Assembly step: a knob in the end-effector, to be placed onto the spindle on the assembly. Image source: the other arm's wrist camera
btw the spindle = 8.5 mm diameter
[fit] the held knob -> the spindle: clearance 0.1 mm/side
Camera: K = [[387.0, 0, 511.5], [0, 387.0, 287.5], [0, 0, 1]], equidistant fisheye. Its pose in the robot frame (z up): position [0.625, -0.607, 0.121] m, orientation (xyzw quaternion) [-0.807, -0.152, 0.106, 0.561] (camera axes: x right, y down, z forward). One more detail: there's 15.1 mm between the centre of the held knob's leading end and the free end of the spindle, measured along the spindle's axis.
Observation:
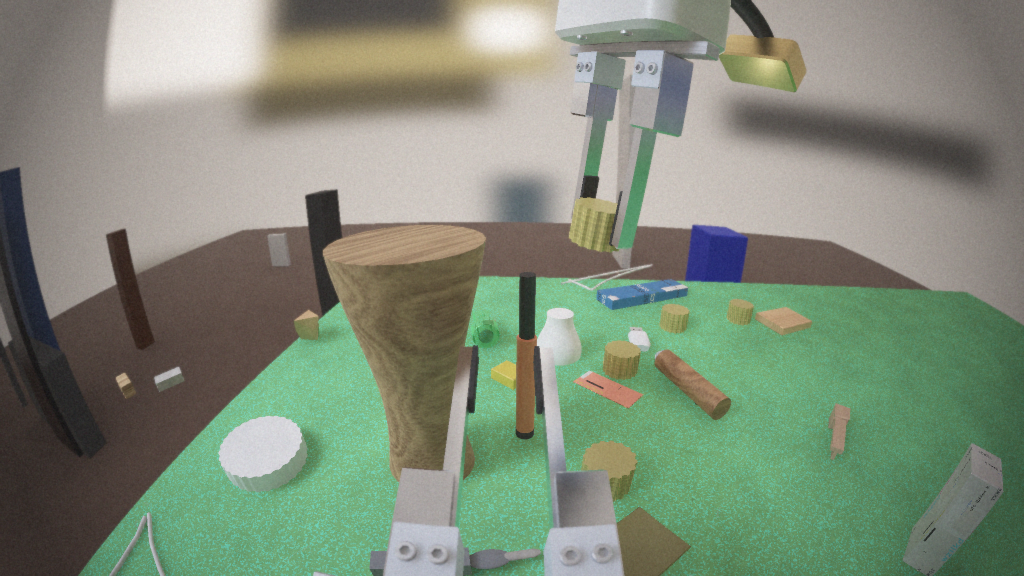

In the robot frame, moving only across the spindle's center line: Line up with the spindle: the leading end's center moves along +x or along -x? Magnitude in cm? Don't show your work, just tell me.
-x, 3.0 cm
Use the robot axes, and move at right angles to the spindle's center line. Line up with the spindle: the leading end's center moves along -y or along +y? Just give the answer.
-y
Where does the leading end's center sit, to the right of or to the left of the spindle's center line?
Right
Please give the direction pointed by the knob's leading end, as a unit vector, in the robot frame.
[-0.15, 0.07, -0.99]
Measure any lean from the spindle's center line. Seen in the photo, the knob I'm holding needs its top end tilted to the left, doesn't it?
Yes
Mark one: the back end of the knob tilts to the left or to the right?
right
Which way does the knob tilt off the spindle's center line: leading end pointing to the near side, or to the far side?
Far side
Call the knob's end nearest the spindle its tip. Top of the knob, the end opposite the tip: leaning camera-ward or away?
Camera-ward
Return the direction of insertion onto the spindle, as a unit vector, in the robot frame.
[0.00, 0.00, -1.00]
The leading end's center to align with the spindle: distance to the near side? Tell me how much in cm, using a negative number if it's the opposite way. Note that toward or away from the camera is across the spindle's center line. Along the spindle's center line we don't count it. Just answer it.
1.5
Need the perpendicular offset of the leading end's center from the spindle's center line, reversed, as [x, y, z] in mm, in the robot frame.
[-29.8, -22.3, 0.0]
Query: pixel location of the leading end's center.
(595, 241)
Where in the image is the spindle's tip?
(527, 274)
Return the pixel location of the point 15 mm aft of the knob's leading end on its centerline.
(601, 214)
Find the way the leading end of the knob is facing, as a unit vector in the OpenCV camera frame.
[-0.12, 0.88, 0.46]
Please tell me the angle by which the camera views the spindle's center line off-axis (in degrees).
72 degrees
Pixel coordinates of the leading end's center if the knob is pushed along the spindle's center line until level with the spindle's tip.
(593, 268)
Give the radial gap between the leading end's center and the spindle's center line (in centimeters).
3.7 cm
